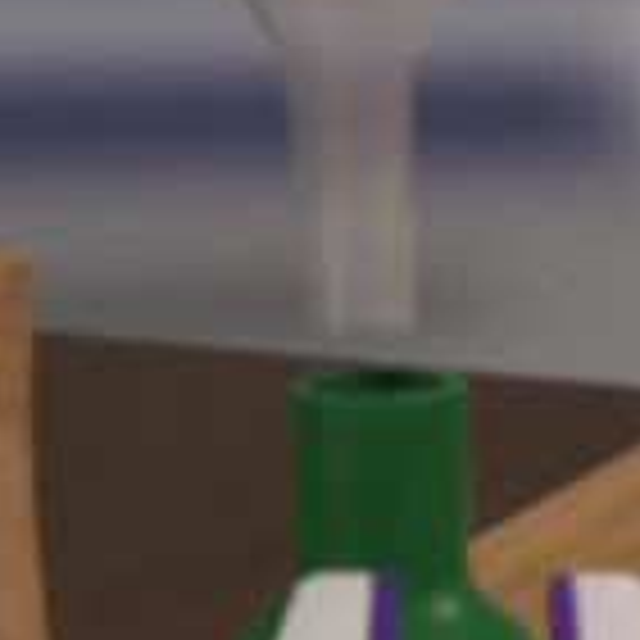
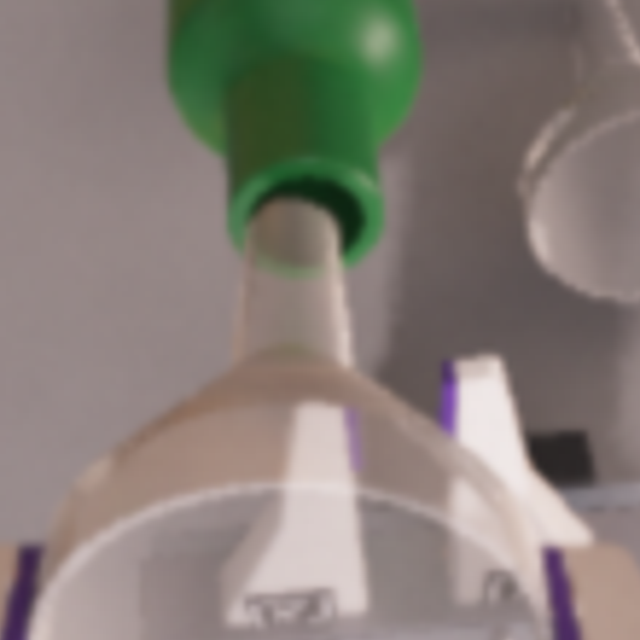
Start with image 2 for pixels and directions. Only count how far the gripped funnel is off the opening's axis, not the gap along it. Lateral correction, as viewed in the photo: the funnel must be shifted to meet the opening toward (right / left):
Right
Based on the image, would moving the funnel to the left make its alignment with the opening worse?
Yes
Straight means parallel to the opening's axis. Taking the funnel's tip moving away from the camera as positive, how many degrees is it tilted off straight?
6.8°
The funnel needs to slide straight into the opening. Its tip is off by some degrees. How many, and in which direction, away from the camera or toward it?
6.8 degrees, away from the camera.
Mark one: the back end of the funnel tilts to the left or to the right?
left
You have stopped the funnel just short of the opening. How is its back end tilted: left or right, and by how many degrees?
Left, 2.0°
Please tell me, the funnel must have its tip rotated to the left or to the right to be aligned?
To the left.
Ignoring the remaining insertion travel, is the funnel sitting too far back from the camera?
No.
